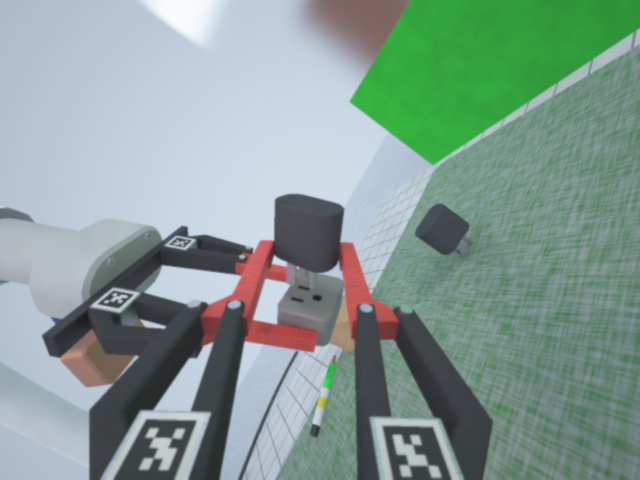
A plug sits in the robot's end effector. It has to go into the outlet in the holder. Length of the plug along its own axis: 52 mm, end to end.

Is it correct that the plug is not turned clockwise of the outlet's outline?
No

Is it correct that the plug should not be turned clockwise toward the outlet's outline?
Yes

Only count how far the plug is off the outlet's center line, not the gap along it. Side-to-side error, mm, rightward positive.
-3.2 mm

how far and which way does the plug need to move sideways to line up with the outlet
3.2 mm right
